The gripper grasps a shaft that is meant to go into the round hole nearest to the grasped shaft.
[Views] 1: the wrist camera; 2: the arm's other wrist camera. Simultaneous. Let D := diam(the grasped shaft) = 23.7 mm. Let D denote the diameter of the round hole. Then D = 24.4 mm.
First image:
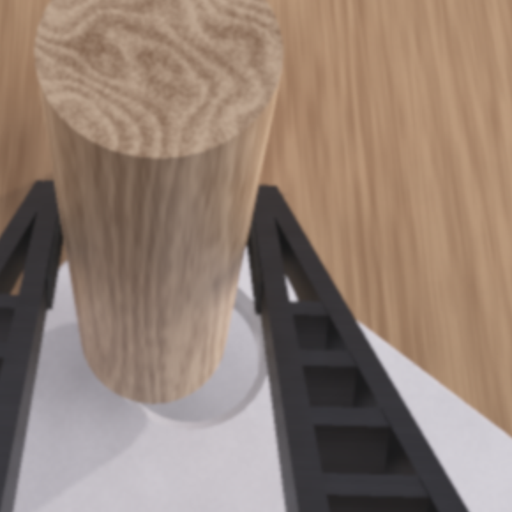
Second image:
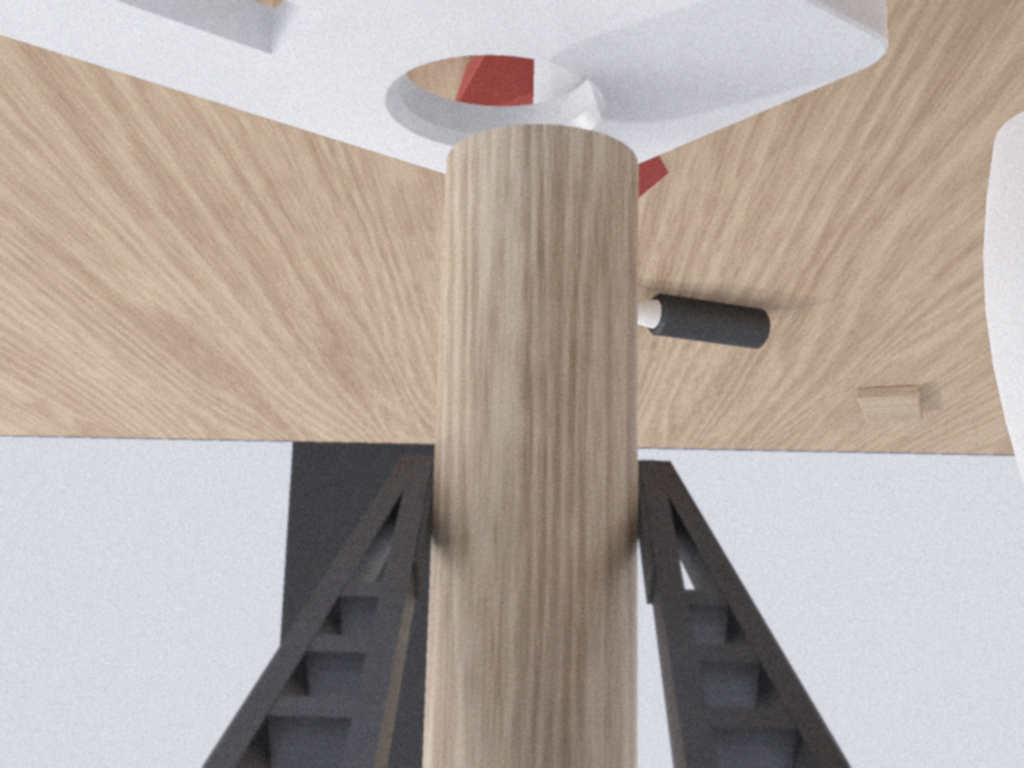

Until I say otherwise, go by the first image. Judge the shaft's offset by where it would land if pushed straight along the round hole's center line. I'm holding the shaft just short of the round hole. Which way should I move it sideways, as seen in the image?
Right.
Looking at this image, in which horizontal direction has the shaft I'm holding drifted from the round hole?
To the left.
